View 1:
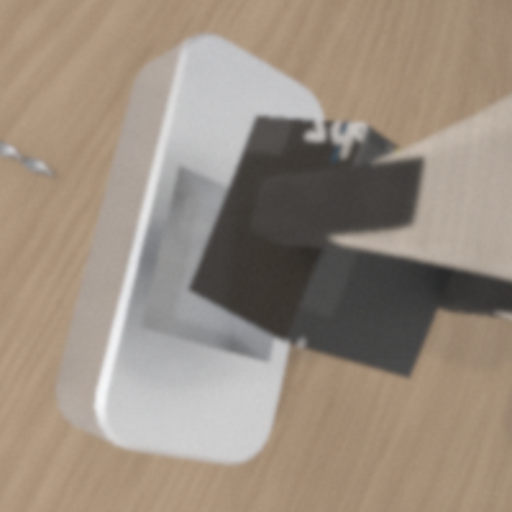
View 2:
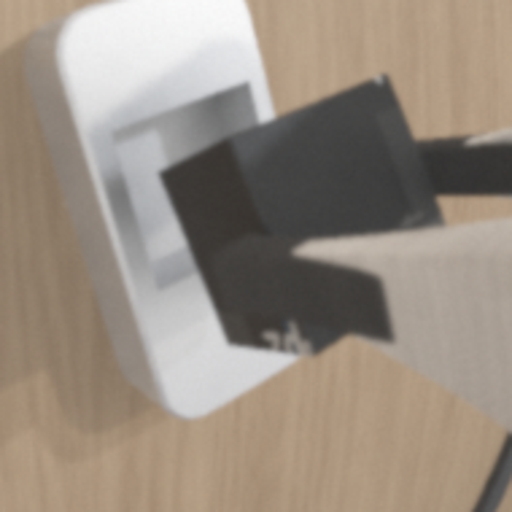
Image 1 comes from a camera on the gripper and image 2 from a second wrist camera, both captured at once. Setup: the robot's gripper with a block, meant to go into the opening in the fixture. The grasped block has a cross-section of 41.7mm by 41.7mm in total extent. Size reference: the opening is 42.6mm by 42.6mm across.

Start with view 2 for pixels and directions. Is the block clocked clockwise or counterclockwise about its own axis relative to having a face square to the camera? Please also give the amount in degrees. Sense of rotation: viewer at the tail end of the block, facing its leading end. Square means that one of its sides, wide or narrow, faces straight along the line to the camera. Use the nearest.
12° counterclockwise
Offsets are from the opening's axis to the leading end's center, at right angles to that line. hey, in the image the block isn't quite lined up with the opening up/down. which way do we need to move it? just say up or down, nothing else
up
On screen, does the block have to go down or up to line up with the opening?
Up
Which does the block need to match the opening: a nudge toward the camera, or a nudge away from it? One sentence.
It needs a nudge toward the camera.
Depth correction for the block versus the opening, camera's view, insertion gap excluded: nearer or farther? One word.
nearer
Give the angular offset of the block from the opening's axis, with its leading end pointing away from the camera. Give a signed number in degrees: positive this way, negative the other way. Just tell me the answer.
11
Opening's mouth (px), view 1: [227, 268]
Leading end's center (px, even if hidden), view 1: [286, 231]
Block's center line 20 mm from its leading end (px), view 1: [344, 249]
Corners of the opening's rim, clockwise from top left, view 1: [179, 164], [296, 218], [269, 363], [140, 327]
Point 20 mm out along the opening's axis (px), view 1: [277, 264]
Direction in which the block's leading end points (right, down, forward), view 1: [-0.42, -0.19, 0.89]
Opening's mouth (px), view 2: [206, 183]
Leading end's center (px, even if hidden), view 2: [266, 224]
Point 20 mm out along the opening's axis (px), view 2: [253, 192]
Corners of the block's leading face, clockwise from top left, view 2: [158, 173], [297, 116], [357, 268], [227, 342]
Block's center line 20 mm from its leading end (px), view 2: [314, 214]
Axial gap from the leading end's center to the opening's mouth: 21 mm
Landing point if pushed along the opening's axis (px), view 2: [215, 211]
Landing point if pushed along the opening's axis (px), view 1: [231, 238]
